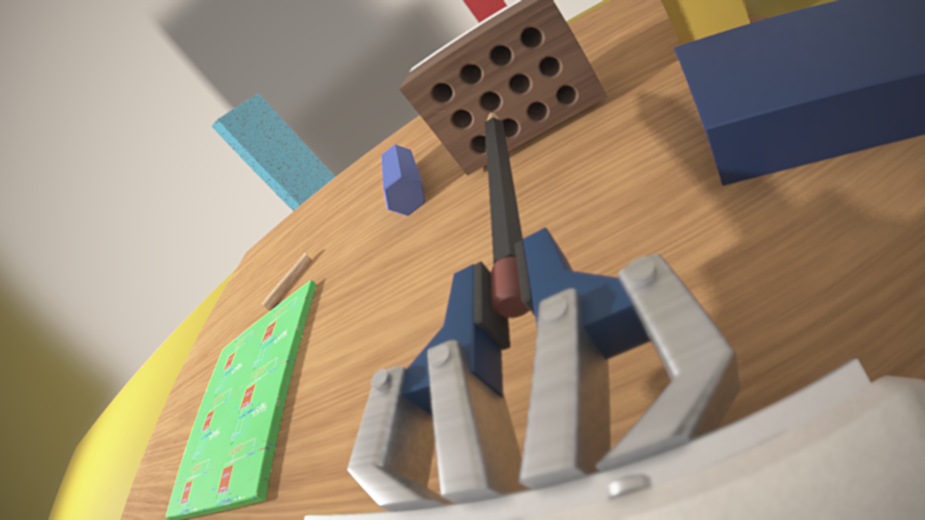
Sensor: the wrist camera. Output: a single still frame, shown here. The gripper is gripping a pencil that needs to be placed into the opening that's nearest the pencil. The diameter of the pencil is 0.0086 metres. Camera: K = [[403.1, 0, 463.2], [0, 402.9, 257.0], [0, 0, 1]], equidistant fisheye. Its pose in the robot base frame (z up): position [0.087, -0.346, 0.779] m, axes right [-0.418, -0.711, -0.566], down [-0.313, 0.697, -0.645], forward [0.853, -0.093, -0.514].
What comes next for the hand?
It's lined up and straight, so push it straight in.
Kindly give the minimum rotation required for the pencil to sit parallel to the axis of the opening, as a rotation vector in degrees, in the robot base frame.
[0, 0, 0]
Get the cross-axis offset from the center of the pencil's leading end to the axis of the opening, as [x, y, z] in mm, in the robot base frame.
[0.0, 0.1, -0.4]
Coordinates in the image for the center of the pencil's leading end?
(491, 111)
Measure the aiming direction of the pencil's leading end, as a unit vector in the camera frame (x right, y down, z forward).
[0.02, -0.63, 0.77]
